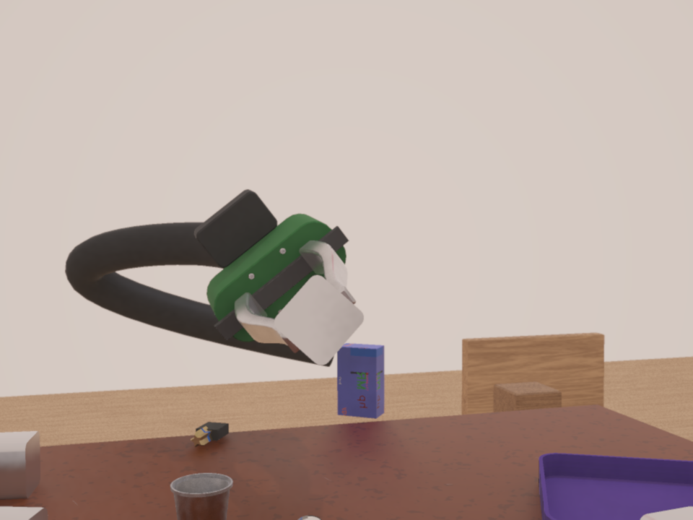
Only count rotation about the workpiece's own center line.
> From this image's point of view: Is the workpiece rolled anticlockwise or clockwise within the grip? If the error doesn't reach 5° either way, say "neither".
Anticlockwise
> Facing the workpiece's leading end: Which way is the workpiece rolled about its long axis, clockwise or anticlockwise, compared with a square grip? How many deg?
Anticlockwise, 9.0°
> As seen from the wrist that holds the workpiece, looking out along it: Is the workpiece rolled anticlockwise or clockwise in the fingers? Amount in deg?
Clockwise, 9.0°
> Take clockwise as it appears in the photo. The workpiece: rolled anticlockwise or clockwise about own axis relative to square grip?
Anticlockwise
